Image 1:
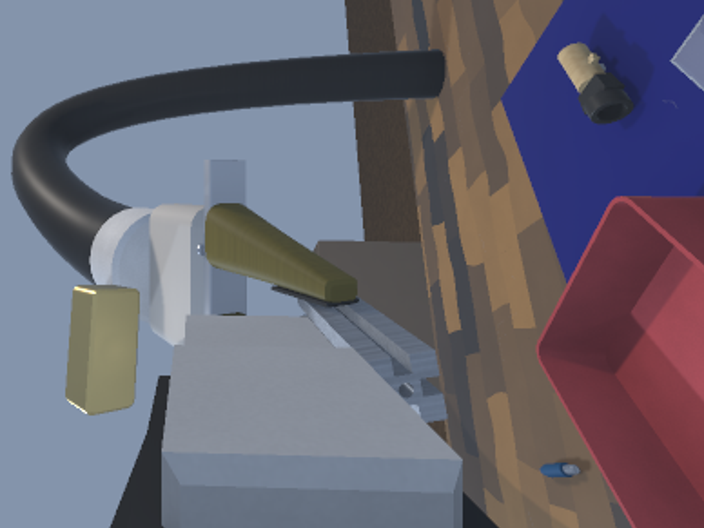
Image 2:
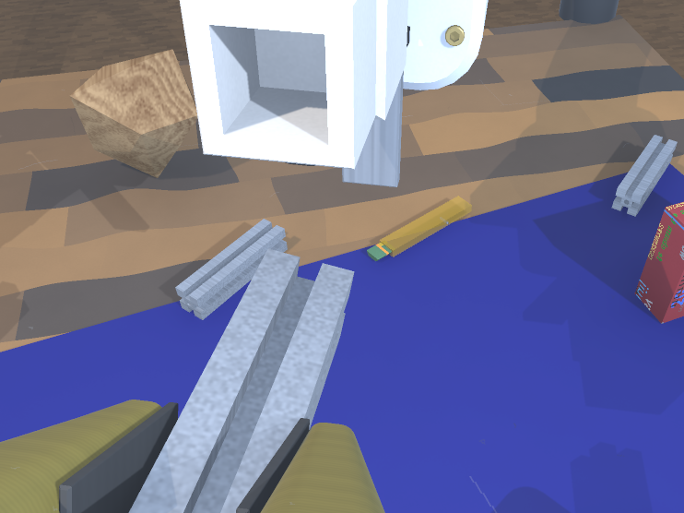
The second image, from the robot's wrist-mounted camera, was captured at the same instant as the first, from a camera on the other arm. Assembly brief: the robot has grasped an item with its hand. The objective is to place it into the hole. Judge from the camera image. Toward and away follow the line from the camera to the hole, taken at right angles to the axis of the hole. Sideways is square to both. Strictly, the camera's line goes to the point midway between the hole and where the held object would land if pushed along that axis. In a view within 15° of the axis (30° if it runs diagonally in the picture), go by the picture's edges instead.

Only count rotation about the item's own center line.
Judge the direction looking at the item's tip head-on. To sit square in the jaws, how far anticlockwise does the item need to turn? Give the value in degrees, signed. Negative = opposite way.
-10
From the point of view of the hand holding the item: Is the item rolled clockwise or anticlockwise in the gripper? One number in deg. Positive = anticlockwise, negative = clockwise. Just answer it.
-10
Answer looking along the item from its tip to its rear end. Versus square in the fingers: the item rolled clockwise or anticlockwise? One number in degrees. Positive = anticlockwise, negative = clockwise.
+10
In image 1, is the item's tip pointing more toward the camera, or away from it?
Toward
